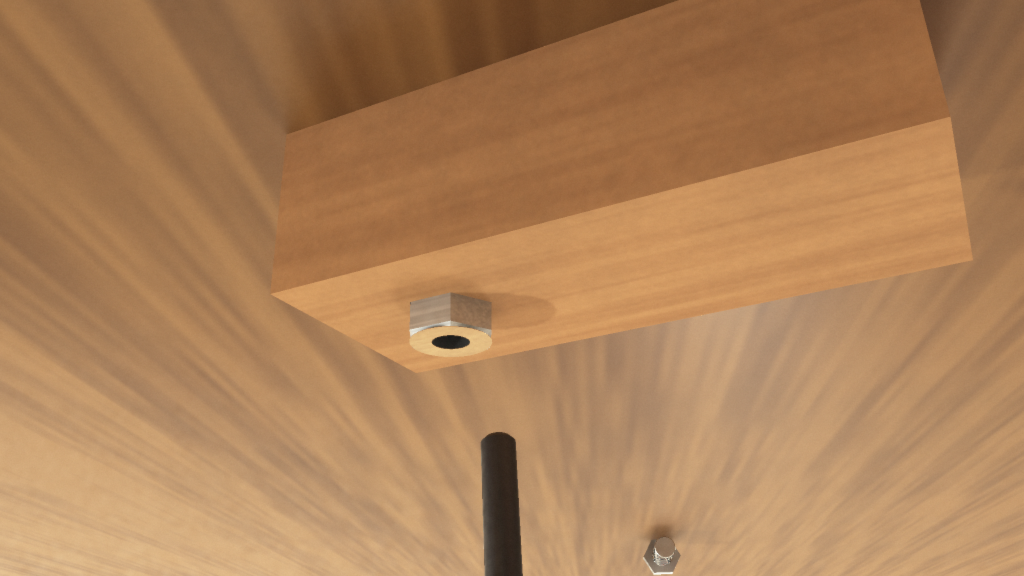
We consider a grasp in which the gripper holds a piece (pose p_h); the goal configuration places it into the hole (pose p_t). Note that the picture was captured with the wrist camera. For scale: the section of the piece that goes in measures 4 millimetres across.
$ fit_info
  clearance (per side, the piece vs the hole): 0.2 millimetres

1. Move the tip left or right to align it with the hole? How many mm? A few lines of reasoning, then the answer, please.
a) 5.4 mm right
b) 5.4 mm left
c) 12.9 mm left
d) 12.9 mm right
Tip at (497, 437), hole at (450, 341)
Gap along the axis ≈ 10.2 mm
Pushed straight in, it lands at (496, 353)
Its miss has a component of 46.1 px right
Scale that way ≈ 8.59 px/mm
Offset = 46.1 / 8.59 = 5.4 mm
=> b
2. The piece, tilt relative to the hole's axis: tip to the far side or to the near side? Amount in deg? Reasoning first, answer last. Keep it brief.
Tip at (497, 437)
10 mm back along its center line: (501, 522)
If it were straight, that would be at (499, 526)
The difference has a component of 2.8 px to the near side
At about 1.81 px/mm, that's 2.8 / 1.81 = 1.5 mm
Its tail end leans asin(1.5 / 10) = 9° that way, so its tip points to the far side
=> Far side, 9°
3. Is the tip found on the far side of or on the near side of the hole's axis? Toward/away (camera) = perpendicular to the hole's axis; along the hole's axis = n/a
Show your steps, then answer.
Tip at (497, 437), hole at (450, 341)
Gap along the axis ≈ 10.2 mm
Pushed straight in, it lands at (496, 353)
Its miss has a component of 11.7 px to the far side
Scale that way ≈ 3.12 px/mm
Offset = 11.7 / 3.12 = 3.7 mm
=> Far side
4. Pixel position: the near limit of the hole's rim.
(450, 334)
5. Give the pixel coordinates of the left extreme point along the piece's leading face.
(485, 437)
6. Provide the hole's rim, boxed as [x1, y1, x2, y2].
[431, 334, 469, 348]
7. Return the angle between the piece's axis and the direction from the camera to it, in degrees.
65°
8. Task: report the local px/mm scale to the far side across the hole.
3.2
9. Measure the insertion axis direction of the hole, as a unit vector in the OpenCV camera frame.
[-0.02, -0.90, 0.43]
